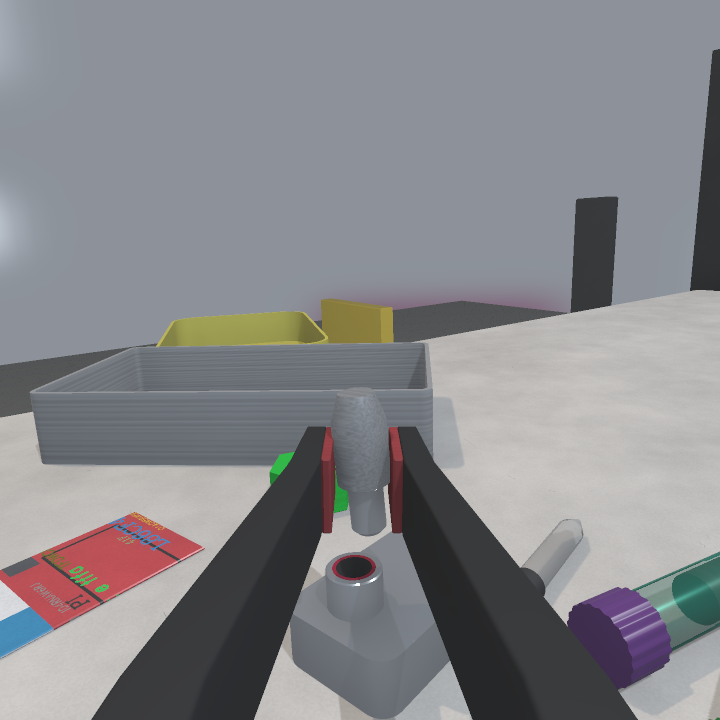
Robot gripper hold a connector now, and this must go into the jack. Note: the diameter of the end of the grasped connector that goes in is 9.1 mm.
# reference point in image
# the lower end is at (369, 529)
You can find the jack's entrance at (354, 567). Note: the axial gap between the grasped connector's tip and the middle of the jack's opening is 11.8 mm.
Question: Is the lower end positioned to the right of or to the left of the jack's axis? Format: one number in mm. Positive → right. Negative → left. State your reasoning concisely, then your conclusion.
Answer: Lower end at (369, 529), jack at (354, 567)
Gap along the axis ≈ 11.8 mm
Pushed straight in, it lands at (371, 570)
Its miss has a component of 16.9 px right
Scale that way ≈ 3.78 px/mm
Offset = 16.9 / 3.78 = 4.5 mm
So: 4.5
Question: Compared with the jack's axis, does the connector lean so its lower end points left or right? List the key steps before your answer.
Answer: Lower end at (369, 529)
30 mm back along its center line: (358, 419)
If it were straight, that would be at (365, 419)
The difference has a component of 7.5 px left
At about 4.05 px/mm, that's 7.5 / 4.05 = 1.9 mm
Its back end leans asin(1.9 / 30) = 4° that way, so its lower end points right
So: right
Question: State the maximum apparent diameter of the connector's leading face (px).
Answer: 25
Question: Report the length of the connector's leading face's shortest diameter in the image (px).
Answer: 13
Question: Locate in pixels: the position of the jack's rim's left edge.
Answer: (335, 568)
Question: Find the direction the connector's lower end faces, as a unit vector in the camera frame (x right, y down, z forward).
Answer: [0.10, 0.97, 0.22]
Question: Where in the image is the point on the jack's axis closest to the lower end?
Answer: (352, 526)
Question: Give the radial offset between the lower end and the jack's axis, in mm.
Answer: 4.9
